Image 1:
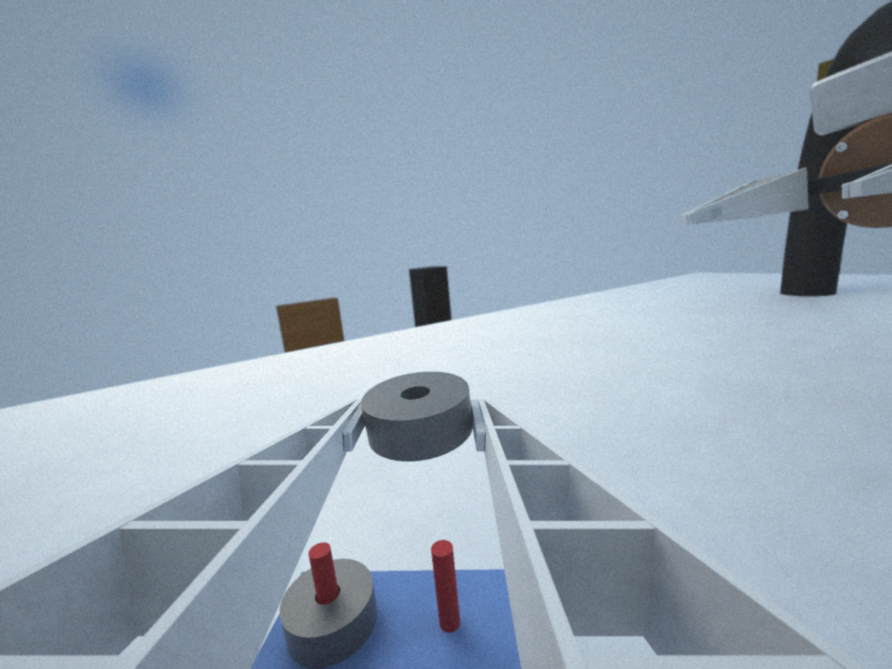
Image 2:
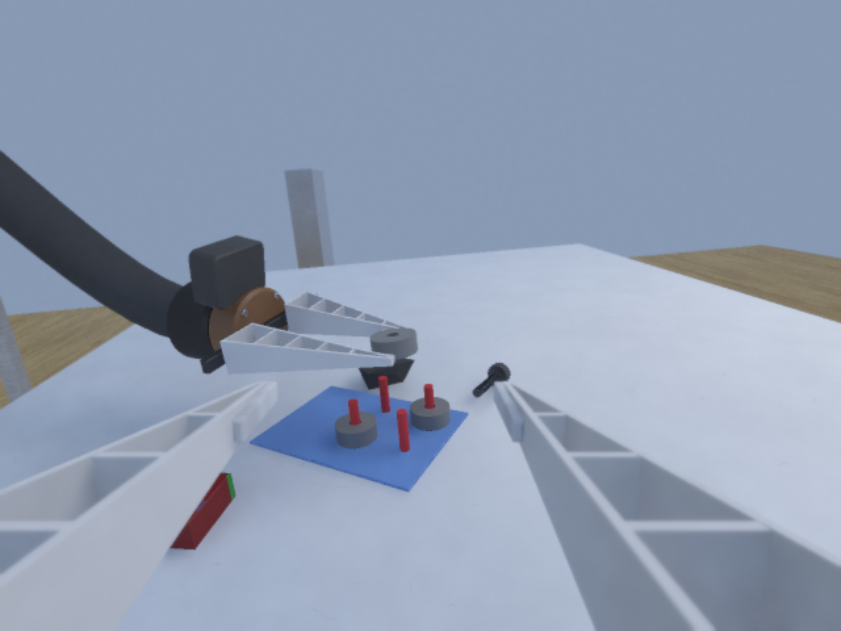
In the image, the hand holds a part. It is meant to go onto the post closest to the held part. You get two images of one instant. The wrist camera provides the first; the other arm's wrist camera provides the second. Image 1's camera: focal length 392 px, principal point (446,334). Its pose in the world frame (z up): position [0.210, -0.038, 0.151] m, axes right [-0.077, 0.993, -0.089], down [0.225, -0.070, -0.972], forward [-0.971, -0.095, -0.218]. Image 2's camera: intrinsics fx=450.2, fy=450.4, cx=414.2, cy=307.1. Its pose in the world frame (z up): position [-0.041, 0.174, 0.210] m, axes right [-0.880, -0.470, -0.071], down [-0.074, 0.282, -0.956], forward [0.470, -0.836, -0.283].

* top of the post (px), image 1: (441,547)
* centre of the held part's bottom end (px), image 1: (420,430)
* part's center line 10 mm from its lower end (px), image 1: (416,399)
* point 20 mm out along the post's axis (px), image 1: (435,492)
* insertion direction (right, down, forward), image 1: [0.09, 0.97, 0.22]
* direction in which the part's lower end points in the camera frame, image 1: [0.11, 0.95, 0.29]
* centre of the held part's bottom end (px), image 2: (395,352)
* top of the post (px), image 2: (401,411)
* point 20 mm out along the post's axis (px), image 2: (399,384)
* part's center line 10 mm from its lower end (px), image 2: (393,337)
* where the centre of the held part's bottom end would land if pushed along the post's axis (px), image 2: (400,409)
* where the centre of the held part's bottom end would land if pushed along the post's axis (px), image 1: (434,553)
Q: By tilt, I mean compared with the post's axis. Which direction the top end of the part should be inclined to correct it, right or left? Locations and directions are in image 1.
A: It should be inclined to the right.
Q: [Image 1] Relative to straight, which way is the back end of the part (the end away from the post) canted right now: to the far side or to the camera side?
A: Camera side
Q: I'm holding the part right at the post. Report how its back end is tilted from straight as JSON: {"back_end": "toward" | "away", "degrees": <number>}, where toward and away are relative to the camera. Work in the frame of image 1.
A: {"back_end": "toward", "degrees": 4}
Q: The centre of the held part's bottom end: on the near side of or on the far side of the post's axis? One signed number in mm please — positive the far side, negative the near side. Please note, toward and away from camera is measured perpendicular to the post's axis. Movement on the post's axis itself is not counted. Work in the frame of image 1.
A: -1.7
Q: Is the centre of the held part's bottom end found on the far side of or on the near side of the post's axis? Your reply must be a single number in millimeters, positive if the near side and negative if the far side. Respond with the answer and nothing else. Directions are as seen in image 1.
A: 1.7
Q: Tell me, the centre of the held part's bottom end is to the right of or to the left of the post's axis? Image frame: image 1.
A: left
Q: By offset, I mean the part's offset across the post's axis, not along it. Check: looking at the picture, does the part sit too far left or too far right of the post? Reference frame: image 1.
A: Too far left
